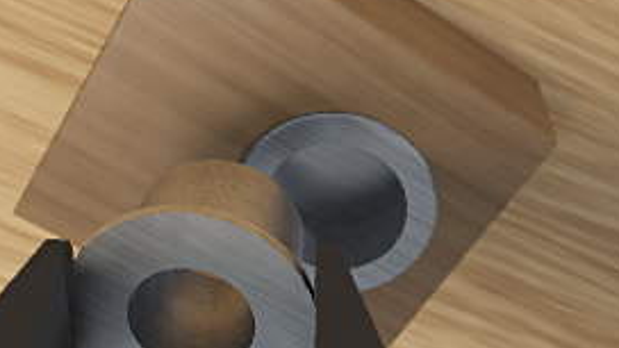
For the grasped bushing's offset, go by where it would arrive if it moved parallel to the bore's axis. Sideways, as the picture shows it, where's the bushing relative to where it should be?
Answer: Too far left
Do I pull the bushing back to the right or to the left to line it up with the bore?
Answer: right
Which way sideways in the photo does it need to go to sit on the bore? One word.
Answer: right
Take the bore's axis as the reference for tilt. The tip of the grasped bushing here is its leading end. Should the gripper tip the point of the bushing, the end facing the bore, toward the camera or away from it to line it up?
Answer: Away from it
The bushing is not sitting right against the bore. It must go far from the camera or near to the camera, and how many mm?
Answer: Far from the camera, by 4.6 mm.
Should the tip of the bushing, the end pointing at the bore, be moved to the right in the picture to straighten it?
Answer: No
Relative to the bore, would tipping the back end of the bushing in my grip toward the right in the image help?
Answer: Yes
